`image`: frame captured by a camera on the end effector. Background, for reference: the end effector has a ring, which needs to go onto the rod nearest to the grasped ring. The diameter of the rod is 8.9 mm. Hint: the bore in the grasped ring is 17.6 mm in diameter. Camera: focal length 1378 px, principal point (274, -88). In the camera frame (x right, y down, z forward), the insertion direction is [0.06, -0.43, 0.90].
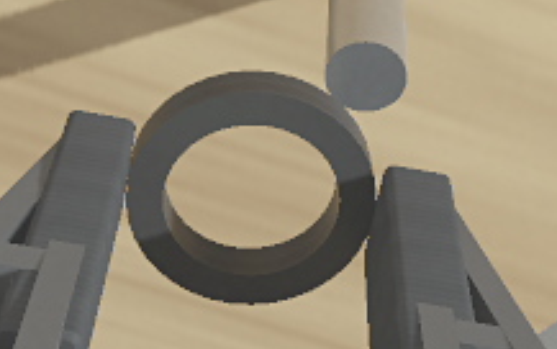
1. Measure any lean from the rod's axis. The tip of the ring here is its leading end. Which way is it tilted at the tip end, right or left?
left

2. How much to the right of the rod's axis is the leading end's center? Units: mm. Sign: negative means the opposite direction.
-11.2

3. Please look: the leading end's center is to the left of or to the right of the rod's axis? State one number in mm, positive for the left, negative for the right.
11.2

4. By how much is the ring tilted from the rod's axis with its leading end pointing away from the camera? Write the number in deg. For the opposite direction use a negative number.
4

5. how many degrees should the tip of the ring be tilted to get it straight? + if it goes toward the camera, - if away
+4°

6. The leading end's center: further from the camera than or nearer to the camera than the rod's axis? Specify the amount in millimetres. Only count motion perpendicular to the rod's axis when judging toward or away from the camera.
6.2 mm further

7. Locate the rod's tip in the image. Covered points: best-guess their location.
(365, 77)

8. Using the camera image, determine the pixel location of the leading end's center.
(250, 176)

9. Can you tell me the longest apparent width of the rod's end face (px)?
83

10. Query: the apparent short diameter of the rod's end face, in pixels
70

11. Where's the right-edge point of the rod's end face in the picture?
(406, 80)

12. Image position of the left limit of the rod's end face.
(324, 74)

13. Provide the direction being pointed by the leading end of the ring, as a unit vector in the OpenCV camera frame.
[-0.03, -0.38, 0.93]

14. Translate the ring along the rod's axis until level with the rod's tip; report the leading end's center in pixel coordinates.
(258, 117)
